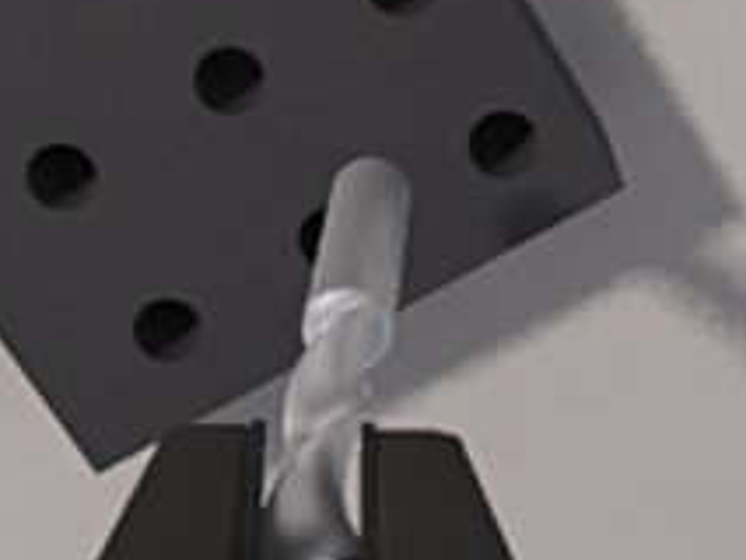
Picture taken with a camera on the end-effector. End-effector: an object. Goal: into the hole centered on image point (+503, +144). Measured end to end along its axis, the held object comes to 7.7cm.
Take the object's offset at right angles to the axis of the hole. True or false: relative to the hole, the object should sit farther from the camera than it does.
True

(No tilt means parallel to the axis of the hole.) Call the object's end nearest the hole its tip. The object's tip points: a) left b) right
b

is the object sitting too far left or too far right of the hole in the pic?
too far left

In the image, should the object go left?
No

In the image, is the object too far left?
Yes
